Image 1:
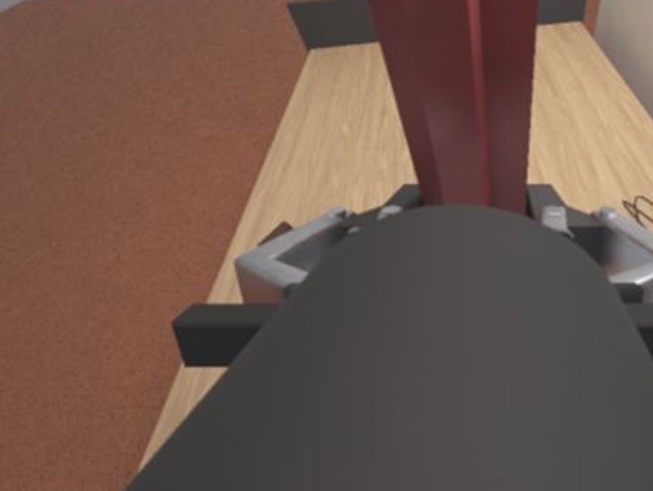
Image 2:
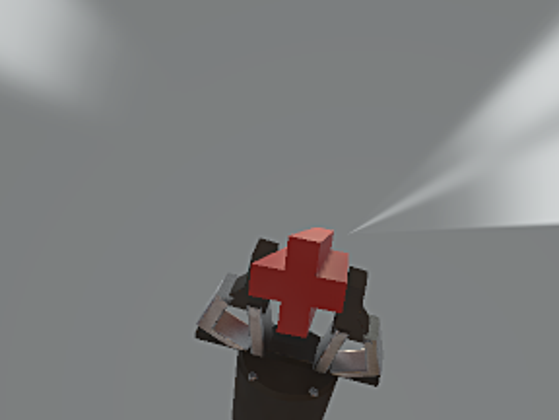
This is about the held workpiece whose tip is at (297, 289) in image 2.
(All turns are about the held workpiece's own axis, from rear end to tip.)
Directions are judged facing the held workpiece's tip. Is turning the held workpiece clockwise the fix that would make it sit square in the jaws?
yes
